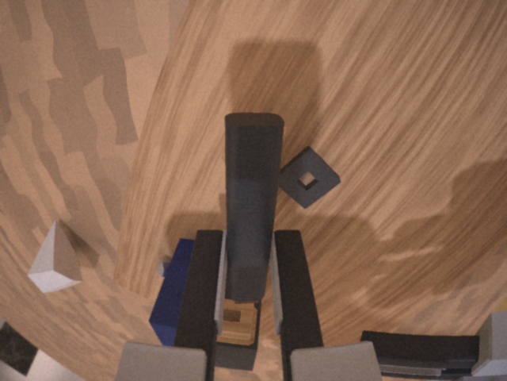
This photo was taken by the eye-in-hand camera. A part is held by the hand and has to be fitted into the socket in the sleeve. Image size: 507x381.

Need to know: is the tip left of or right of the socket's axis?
Right
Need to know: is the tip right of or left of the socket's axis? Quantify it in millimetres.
7.8 mm right
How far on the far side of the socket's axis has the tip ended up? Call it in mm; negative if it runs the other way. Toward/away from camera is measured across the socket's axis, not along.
2.2
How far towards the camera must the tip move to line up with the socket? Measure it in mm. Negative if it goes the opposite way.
2.2
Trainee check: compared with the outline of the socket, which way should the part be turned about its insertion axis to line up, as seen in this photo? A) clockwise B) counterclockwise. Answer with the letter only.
A
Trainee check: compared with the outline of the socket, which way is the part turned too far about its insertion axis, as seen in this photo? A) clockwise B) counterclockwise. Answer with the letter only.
B
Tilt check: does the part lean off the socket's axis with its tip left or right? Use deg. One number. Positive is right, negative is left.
1
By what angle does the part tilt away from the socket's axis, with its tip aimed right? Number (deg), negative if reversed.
1
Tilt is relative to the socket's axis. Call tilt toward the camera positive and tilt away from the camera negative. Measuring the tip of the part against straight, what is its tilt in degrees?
+2°
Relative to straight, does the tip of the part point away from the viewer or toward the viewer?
toward
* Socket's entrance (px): (228, 314)
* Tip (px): (246, 298)
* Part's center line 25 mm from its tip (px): (247, 262)
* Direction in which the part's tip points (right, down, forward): [-0.03, 0.84, 0.55]
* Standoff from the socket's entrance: 12.3 mm
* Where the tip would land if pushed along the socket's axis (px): (245, 311)
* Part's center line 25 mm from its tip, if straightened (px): (249, 264)
